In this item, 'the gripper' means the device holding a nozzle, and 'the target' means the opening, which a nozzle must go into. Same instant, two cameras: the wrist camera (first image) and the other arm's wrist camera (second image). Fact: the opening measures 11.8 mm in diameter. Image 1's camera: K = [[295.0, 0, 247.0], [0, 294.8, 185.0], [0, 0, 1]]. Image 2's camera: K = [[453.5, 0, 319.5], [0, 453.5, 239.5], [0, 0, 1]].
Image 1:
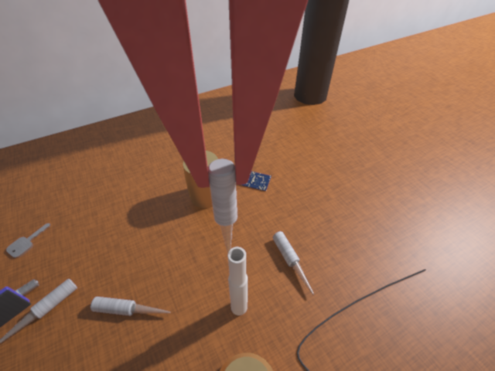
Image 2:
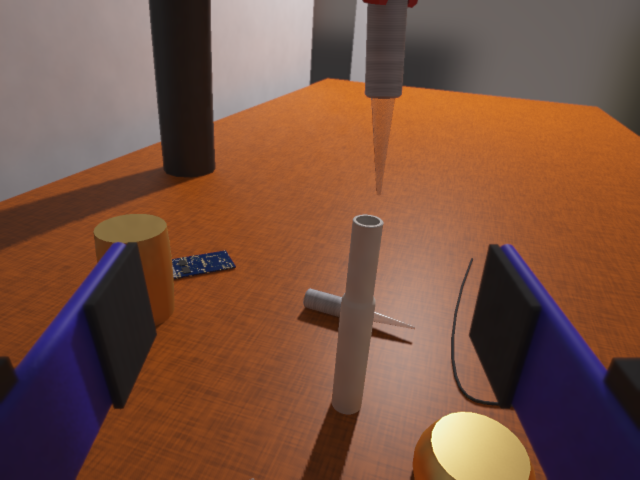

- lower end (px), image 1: [228, 253]
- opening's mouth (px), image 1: [236, 254]
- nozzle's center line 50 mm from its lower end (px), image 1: [225, 210]
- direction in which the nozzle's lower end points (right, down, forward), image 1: [0.01, 0.73, 0.69]
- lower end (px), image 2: [378, 194]
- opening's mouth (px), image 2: [368, 220]
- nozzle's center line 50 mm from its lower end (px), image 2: [384, 77]
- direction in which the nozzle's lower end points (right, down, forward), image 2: [0.01, 0.92, 0.40]
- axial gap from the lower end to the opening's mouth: 17 mm
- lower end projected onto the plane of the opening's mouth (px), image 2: [374, 229]
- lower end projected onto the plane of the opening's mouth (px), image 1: [229, 264]
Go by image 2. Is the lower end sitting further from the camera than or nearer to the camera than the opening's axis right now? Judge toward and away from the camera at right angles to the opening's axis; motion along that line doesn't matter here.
nearer
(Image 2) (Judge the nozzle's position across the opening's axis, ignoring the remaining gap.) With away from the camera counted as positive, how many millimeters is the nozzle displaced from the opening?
-10 mm
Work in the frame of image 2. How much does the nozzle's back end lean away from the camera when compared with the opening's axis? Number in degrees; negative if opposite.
3
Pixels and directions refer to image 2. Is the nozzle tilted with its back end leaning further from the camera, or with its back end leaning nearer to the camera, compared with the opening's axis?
further
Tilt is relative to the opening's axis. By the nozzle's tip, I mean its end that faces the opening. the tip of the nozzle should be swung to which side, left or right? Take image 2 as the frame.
left
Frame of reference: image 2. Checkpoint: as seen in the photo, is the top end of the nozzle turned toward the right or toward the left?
left
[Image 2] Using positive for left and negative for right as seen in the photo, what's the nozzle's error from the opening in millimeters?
-3 mm
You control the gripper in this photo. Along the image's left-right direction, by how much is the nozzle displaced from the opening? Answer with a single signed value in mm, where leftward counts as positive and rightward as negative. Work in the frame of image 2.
-3 mm
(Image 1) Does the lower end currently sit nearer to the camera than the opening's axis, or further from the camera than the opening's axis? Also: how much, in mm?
nearer, 8 mm
